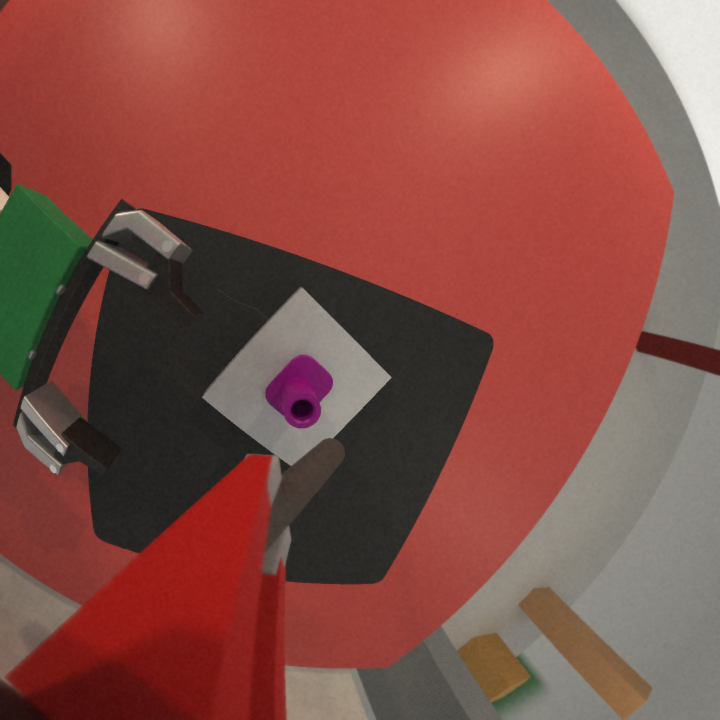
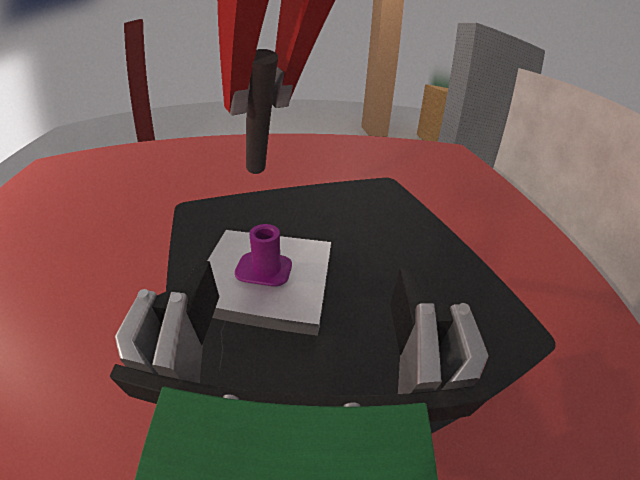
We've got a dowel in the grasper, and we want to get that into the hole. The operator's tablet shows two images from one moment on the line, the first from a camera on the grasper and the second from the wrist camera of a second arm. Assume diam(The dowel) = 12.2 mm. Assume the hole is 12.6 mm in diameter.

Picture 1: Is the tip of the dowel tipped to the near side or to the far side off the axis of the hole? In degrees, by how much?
Far side, 20°

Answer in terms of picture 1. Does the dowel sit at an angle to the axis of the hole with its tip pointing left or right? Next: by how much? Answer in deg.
Right, 25°

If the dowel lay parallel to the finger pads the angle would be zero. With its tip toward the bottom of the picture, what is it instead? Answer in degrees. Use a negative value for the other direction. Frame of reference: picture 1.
11

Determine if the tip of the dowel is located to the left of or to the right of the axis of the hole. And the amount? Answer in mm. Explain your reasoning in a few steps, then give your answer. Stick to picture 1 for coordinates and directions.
Tip at (331, 451), hole at (302, 411)
Gap along the axis ≈ 47.0 mm
Pushed straight in, it lands at (313, 410)
Its miss has a component of 10.8 px right
Scale that way ≈ 1.82 px/mm
Offset = 10.8 / 1.82 = 5.9 mm
=> Right, 5.9 mm
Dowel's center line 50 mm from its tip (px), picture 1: (276, 505)
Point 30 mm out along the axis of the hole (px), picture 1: (310, 435)
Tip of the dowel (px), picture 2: (255, 165)
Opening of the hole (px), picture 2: (264, 232)
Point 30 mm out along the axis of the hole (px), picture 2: (262, 194)
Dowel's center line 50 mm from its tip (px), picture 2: (259, 105)
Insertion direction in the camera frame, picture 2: [-0.05, 0.80, 0.59]
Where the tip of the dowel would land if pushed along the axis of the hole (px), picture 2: (259, 228)
